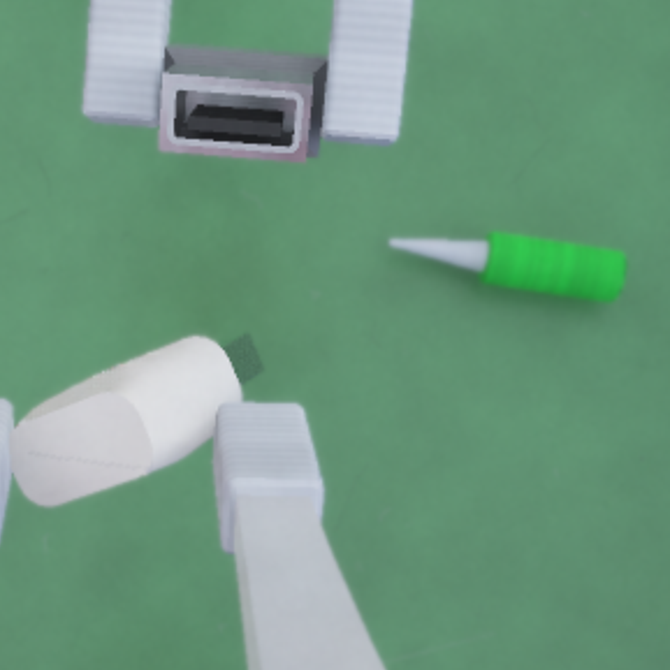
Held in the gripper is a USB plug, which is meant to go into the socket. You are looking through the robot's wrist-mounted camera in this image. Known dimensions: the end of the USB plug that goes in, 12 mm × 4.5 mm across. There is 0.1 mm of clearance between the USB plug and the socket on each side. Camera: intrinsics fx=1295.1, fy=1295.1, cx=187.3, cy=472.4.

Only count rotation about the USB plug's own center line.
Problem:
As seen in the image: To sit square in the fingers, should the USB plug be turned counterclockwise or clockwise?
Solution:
clockwise

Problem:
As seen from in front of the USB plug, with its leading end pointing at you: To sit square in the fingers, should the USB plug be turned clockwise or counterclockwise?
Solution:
counterclockwise

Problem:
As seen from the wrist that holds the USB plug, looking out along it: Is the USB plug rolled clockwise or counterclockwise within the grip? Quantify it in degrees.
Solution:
27° counterclockwise

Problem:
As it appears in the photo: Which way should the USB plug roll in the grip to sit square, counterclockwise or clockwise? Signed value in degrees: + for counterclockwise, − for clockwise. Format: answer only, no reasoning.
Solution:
-27
